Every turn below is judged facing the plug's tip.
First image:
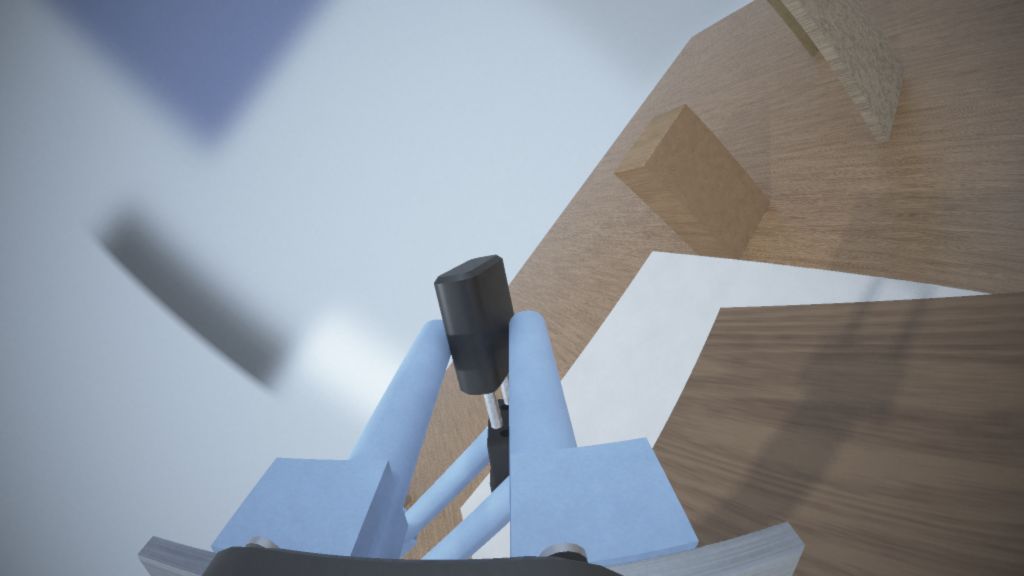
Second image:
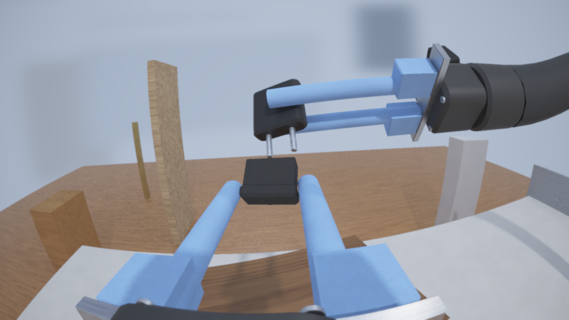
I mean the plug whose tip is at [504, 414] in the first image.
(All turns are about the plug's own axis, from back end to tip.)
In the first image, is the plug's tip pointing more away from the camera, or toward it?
away
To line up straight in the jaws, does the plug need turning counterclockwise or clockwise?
clockwise
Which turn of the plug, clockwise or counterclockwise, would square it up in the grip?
clockwise
